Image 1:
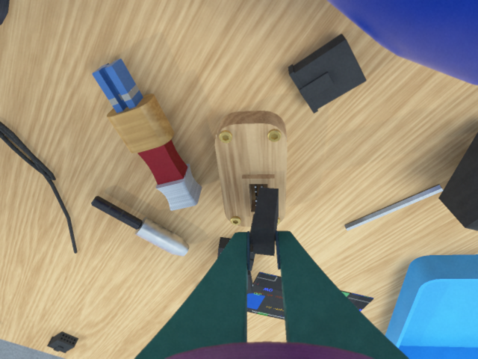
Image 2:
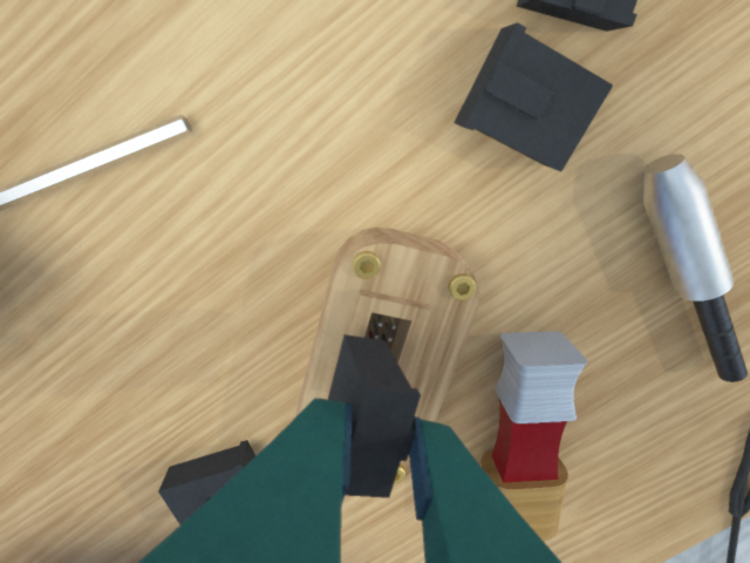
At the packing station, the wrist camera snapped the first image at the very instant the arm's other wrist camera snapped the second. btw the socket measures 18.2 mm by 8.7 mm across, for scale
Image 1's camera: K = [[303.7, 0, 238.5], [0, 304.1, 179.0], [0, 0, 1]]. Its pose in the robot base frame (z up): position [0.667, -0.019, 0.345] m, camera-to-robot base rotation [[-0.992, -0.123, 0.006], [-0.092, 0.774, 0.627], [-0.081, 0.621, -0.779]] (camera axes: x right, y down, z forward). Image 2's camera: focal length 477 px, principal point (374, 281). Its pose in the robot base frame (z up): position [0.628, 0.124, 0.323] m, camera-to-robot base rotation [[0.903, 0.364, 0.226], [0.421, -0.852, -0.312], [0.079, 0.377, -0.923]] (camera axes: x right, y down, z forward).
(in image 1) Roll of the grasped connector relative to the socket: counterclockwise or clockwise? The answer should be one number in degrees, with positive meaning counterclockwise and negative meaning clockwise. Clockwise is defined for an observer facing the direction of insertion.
0
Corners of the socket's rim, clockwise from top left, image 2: (371, 312), (411, 320), (388, 392), (350, 385)
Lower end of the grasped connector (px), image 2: (353, 377)
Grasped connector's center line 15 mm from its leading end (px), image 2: (368, 418)
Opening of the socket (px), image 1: (258, 198)
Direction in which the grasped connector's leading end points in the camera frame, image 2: [-0.22, -0.30, 0.93]
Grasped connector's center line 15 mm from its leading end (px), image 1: (265, 227)
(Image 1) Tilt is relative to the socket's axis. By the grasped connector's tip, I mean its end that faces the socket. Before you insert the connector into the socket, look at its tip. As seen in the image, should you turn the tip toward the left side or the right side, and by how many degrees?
The left side, 6 degrees
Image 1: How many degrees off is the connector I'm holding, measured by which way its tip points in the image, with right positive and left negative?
6°
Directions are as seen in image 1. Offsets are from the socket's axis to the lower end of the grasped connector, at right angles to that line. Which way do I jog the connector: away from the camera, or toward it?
away
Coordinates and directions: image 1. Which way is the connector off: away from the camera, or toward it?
toward
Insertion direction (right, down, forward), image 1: [0.08, -0.62, 0.78]
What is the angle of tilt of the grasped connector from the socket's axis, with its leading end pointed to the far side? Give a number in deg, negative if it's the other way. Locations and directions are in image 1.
-7
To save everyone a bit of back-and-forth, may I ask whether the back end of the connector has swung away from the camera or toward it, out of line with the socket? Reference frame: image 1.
Away
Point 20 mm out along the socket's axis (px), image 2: (390, 413)
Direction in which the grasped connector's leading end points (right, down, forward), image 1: [0.18, -0.70, 0.69]
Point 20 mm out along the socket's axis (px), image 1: (257, 229)
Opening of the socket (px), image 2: (380, 353)
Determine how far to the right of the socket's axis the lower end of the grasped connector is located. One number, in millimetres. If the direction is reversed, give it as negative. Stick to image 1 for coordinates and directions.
5.0
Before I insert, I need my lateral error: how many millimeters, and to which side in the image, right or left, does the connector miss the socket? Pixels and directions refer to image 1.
5.0 mm, right
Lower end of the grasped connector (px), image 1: (269, 200)
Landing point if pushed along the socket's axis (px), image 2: (352, 362)
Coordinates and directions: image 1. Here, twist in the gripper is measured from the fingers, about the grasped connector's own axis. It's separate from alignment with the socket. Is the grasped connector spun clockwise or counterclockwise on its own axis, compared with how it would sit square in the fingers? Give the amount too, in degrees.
1° counterclockwise
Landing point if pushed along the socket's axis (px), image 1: (269, 193)
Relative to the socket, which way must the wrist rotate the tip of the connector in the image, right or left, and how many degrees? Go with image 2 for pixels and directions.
Right, 8 degrees
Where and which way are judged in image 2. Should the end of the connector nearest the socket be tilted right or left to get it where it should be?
right
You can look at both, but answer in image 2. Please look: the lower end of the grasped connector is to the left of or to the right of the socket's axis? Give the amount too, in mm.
6.1 mm left
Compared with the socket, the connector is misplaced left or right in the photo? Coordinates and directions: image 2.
Left
